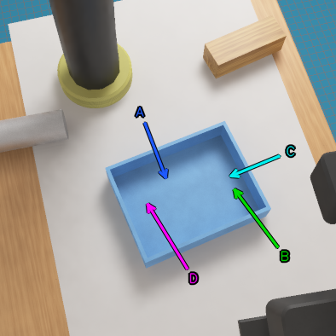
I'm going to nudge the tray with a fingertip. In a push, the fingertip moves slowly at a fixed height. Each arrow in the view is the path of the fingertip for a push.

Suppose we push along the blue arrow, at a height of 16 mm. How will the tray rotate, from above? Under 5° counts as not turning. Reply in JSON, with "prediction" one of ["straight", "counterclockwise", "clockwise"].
{"prediction": "counterclockwise"}
